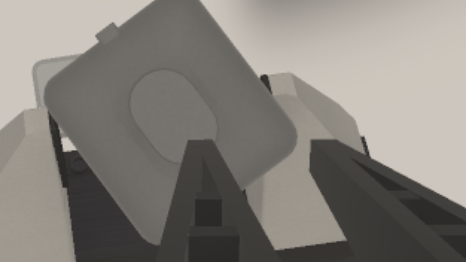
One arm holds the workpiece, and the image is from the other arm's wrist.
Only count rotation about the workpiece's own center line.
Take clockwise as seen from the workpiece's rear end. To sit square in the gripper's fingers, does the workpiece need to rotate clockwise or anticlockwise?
Anticlockwise

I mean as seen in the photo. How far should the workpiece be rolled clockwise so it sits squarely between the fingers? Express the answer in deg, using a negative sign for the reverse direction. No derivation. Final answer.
28.8
